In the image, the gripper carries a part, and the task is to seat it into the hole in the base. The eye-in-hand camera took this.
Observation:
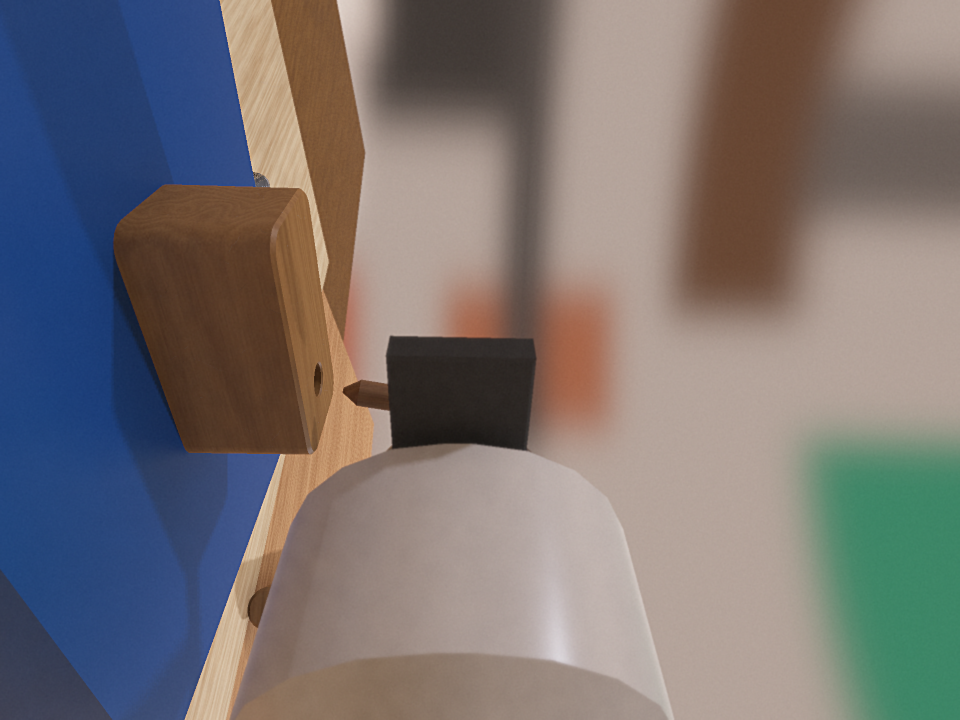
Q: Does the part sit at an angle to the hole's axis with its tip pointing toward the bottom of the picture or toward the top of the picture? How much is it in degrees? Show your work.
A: Tip at [343, 390]
10 mm back along its center line: [381, 396]
If it were straight, that would be at [381, 390]
The difference has a component of 5.4 px toward the bottom of the picture
At about 3.82 px/mm, that's 5.4 / 3.82 = 1.4 mm
Its tail end leans asin(1.4 / 10) = 8° that way, so its tip points toward the top of the picture
Answer: 8° up
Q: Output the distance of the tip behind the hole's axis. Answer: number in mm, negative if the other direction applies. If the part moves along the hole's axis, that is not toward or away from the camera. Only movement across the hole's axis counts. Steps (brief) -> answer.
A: Tip at [343, 390], hole at [318, 379]
Gap along the axis ≈ 7.3 mm
Pushed straight in, it lands at [314, 389]
Its miss has a component of 3.5 px toward the viewer
Scale that way ≈ 0.93 px/mm
Offset = 3.5 / 0.93 = 3.8 mm
Answer: -3.8
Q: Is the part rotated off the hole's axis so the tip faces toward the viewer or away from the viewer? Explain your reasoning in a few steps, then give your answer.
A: If it were straight, the part would be seen about 79° from end-on
It's seen about 85° from end-on
Its tail end leans 85 - 79 = 6° away from the viewer, so its tip points toward the viewer
Answer: toward
